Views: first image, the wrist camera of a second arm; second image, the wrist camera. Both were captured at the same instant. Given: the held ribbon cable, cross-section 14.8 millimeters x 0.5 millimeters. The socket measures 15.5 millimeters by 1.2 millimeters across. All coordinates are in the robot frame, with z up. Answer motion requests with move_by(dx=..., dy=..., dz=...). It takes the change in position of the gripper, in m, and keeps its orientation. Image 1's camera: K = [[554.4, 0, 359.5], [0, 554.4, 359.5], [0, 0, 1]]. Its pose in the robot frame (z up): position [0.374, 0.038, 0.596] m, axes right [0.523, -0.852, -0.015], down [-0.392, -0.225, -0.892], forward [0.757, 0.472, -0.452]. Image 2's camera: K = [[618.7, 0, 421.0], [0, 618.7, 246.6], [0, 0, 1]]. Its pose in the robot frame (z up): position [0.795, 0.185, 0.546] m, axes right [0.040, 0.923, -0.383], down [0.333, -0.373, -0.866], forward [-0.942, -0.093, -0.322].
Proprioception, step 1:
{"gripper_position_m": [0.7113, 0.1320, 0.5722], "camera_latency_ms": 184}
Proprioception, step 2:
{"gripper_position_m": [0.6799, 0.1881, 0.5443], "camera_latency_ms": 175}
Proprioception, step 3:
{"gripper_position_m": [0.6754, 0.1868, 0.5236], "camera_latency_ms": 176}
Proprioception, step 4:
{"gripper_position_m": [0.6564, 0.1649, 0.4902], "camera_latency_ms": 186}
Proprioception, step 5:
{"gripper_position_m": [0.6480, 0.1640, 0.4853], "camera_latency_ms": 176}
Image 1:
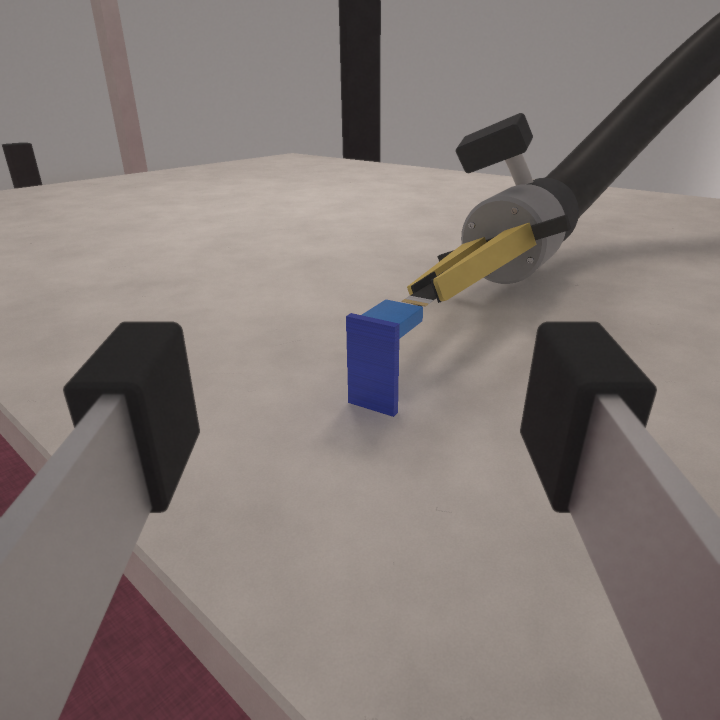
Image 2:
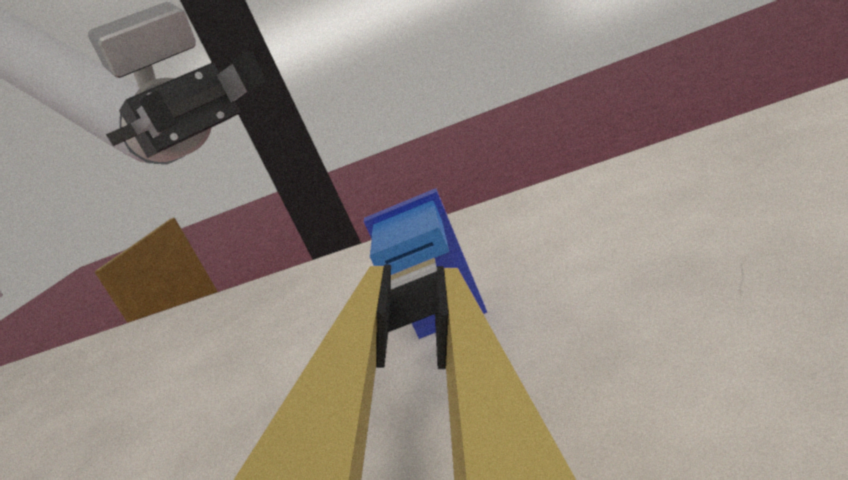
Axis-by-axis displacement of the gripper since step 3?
[-0.0274, -0.0228, -0.0383]
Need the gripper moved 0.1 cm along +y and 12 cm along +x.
move_by(dx=0.1200, dy=0.0010, dz=0.0000)
